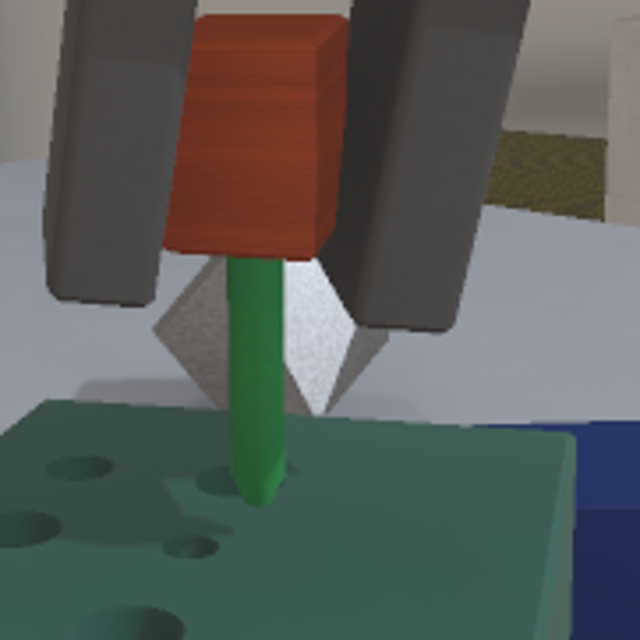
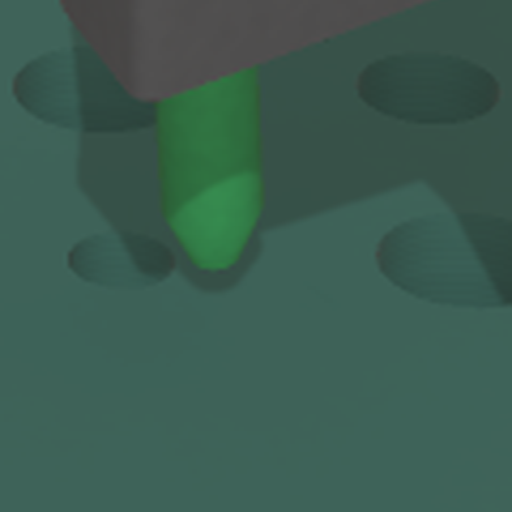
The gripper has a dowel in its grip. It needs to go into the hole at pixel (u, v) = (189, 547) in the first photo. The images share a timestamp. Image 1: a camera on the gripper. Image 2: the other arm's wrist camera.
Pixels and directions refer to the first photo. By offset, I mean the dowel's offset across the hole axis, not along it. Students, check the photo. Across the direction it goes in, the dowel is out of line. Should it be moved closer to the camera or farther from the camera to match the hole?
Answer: Closer
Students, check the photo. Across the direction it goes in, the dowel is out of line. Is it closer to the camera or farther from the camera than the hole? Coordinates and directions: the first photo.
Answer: Farther
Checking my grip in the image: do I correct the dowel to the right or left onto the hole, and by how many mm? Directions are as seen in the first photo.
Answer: Left, 5 mm
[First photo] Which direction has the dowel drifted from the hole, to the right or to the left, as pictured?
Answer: It has drifted to the right.
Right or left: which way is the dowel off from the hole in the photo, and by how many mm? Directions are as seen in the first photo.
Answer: Right, 5 mm
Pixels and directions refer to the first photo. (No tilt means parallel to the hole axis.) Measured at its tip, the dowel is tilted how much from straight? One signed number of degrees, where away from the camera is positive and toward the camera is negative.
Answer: +7°
